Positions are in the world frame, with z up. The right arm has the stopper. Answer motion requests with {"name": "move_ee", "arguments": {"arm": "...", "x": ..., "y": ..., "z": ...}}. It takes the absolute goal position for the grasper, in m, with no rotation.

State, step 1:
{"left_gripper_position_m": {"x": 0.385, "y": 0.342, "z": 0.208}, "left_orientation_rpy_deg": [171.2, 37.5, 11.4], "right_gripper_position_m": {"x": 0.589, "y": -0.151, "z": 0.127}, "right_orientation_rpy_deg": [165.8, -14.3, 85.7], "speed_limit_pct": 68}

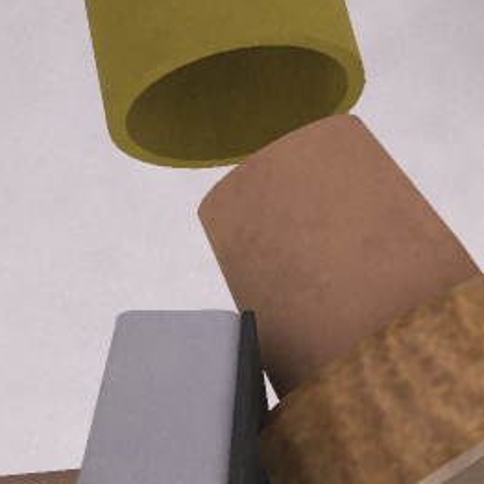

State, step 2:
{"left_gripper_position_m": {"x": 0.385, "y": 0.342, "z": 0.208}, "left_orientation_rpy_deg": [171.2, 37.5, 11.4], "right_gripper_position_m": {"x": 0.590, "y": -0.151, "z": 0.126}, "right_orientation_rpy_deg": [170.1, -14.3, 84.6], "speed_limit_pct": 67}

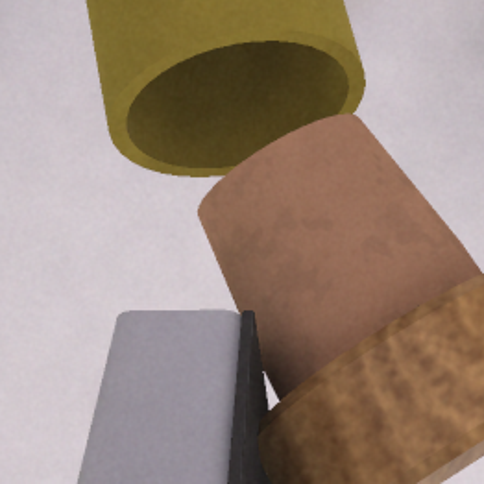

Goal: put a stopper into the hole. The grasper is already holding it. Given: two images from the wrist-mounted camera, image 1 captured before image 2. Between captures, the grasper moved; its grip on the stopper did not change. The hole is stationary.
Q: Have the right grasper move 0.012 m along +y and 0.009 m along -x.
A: {"name": "move_ee", "arguments": {"arm": "right", "x": 0.581, "y": -0.139, "z": 0.126}}
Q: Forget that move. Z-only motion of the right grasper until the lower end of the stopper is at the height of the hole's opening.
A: {"name": "move_ee", "arguments": {"arm": "right", "x": 0.590, "y": -0.151, "z": 0.120}}
